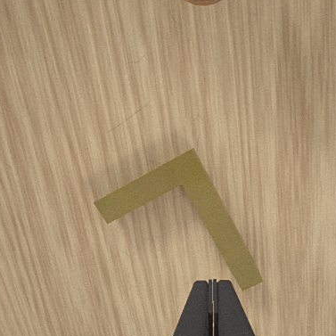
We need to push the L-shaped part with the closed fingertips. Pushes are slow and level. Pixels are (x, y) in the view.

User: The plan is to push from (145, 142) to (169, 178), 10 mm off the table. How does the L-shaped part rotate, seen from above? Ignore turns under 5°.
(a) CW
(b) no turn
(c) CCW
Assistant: b
